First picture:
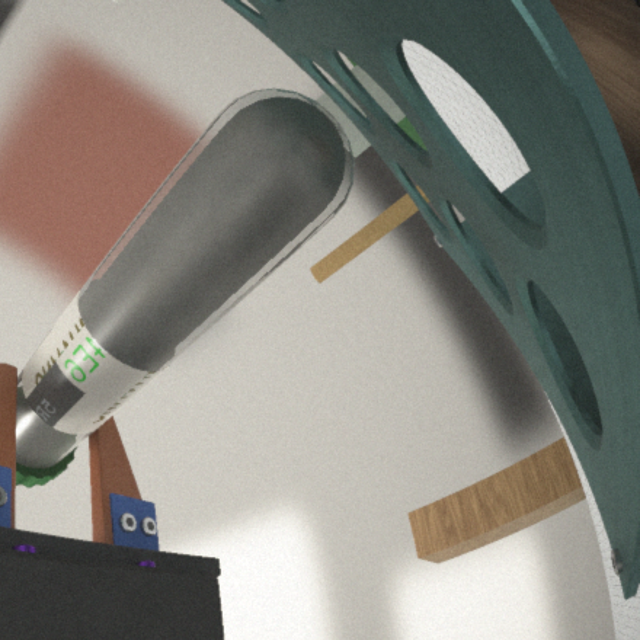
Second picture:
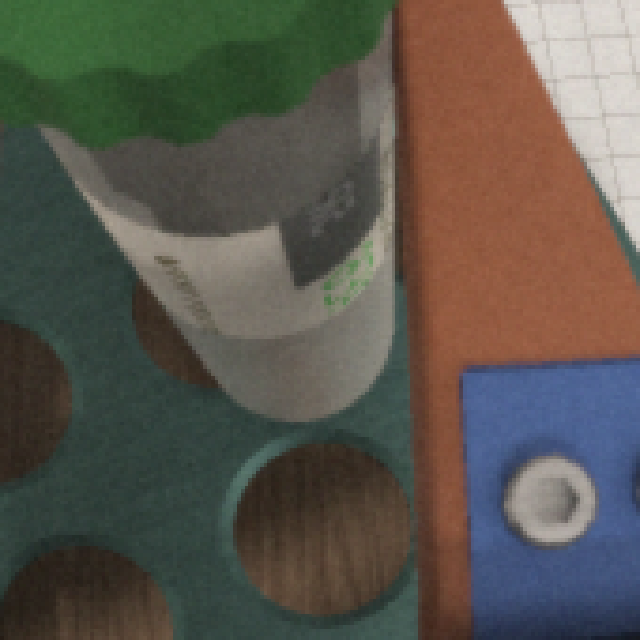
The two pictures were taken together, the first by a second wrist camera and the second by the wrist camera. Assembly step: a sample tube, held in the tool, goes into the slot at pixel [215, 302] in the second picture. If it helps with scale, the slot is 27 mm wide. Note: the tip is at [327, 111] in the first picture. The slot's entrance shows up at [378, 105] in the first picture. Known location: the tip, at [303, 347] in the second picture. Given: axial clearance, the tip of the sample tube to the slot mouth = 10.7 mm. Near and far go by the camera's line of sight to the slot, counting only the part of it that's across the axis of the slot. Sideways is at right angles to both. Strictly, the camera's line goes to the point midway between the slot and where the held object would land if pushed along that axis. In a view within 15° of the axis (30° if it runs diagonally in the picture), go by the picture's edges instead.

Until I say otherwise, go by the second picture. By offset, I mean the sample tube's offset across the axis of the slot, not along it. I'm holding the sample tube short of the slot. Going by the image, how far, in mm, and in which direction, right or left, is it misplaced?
13 mm, right
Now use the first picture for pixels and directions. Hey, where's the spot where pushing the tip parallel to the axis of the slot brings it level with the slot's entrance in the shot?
[370, 74]
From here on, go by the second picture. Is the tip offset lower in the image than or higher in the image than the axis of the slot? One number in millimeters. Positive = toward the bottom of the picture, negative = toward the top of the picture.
10
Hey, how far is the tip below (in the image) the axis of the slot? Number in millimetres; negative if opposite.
10
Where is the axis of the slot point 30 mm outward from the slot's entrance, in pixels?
[203, 245]
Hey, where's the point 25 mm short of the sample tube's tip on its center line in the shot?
[289, 303]
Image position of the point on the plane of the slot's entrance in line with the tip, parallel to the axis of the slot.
[301, 362]
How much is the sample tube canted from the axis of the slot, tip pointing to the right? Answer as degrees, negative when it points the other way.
5
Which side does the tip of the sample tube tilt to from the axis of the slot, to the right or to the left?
right
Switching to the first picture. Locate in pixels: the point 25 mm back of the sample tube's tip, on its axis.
[237, 206]
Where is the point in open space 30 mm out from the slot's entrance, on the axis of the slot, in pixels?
[276, 192]
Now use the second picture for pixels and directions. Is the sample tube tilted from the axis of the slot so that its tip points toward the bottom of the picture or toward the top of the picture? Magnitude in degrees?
0°
